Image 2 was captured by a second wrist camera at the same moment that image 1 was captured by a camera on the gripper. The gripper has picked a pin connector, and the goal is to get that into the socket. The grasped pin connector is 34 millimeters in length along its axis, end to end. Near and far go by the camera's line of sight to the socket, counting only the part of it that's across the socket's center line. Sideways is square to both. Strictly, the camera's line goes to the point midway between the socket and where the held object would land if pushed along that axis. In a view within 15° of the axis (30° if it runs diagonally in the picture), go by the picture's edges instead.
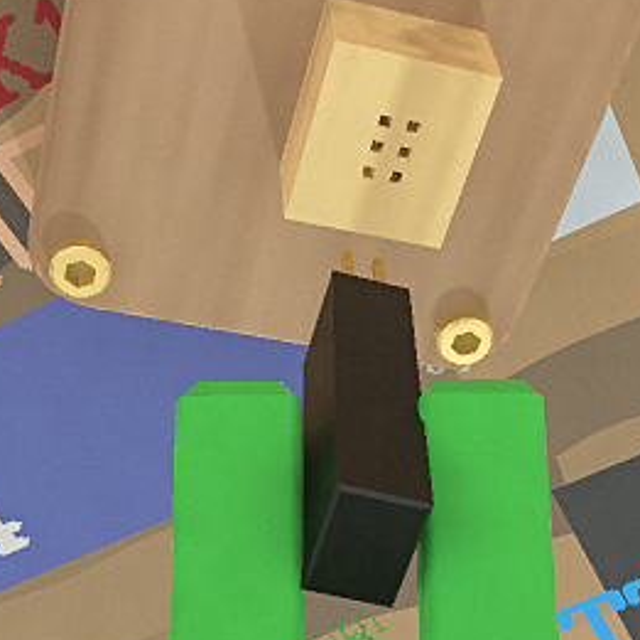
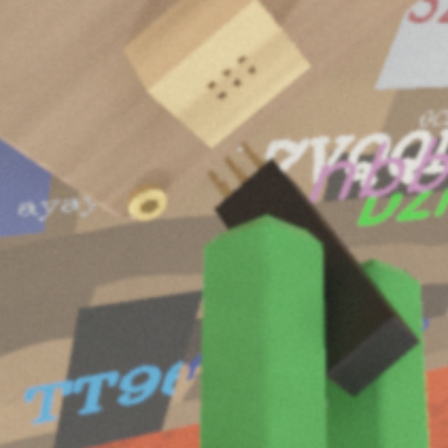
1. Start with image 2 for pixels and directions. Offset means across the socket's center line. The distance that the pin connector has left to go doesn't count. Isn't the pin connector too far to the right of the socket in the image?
No

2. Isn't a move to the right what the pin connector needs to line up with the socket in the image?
Yes

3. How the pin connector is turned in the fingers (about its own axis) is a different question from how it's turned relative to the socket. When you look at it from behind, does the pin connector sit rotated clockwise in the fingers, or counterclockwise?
clockwise

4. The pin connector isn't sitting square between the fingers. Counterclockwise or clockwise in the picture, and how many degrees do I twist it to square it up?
Counterclockwise, 16°

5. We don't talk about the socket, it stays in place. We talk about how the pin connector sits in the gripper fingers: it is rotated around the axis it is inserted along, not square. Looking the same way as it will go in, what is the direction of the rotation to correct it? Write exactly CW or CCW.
CCW

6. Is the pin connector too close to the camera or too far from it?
Too close

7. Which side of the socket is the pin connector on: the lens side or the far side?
the lens side

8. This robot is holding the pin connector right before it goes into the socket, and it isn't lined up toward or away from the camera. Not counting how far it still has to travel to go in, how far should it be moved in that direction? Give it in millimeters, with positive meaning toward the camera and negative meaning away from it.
-2 mm

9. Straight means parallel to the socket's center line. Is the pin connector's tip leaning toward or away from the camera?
It's leaning away from the camera.

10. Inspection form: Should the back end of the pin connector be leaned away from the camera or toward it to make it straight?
The back end should be leaned 6° away from the camera.

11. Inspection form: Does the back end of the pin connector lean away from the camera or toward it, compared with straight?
The back end leans 6° toward the camera.

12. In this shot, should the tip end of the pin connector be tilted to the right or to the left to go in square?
It should be tilted to the right.

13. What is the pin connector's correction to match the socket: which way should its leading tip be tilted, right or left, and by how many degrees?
Right, 3 degrees

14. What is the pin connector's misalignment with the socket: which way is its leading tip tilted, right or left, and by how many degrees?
Left, 3 degrees
